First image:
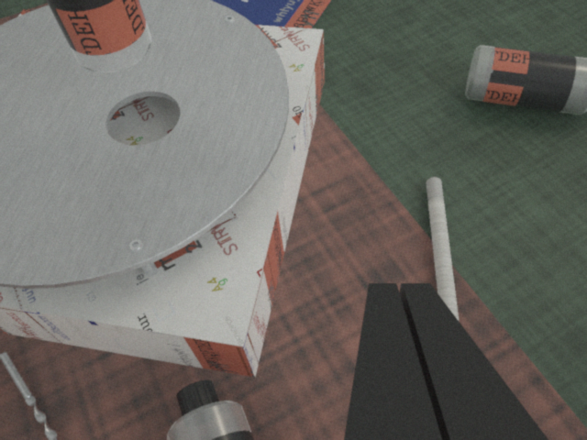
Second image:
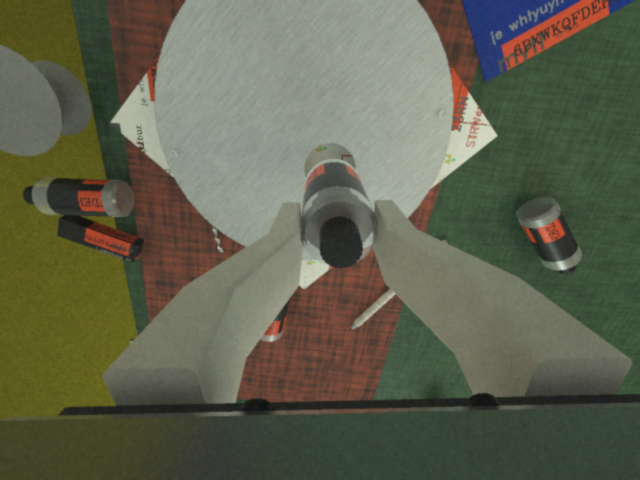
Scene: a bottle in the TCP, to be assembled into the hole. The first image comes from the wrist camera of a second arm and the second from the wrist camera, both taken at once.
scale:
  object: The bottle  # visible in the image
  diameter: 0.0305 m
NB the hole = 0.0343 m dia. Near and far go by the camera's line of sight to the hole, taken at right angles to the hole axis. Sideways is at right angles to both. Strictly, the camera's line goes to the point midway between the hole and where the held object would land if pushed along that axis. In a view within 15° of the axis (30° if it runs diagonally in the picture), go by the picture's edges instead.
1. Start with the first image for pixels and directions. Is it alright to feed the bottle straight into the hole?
Yes. It's lined up and straight, so guide it straight in.
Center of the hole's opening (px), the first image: (143, 117)
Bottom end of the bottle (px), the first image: (115, 50)
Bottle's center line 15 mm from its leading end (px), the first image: (101, 17)
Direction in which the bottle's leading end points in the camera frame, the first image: [0.07, 0.56, 0.83]
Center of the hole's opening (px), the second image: (330, 169)
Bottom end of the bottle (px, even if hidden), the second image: (332, 185)
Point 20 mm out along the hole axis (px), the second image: (331, 177)
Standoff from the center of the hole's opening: 0.037 m
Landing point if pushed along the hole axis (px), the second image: (330, 168)
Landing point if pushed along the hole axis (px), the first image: (143, 116)

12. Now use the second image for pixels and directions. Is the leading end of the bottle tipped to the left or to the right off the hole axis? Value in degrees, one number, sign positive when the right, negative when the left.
0.1
